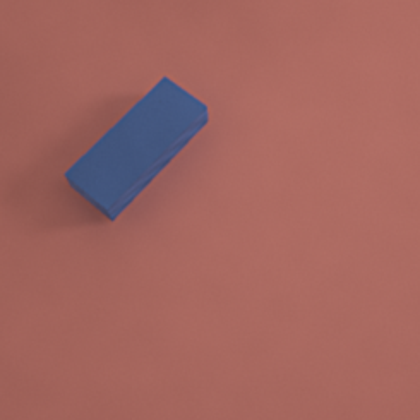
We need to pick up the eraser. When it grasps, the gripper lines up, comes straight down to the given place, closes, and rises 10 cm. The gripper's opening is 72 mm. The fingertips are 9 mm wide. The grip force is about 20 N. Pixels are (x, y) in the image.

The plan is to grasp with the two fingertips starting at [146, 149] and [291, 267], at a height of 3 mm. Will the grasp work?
No
